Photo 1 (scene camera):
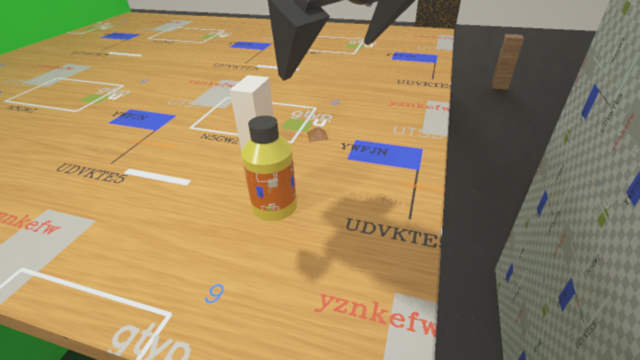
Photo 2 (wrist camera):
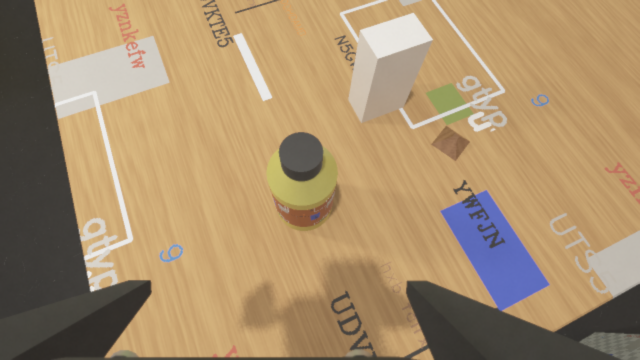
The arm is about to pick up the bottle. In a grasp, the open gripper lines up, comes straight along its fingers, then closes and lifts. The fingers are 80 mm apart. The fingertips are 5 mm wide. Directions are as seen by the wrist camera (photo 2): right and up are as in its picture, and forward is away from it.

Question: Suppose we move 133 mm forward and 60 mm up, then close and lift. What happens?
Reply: It's held firmly, and lifts cleanly.

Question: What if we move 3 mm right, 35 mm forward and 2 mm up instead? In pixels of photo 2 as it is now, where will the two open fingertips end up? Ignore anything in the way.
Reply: (199, 254) and (391, 255)

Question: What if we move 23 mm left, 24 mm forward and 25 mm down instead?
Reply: (123, 333) and (332, 332)

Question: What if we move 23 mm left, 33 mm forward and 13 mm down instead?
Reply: (135, 292) and (330, 293)
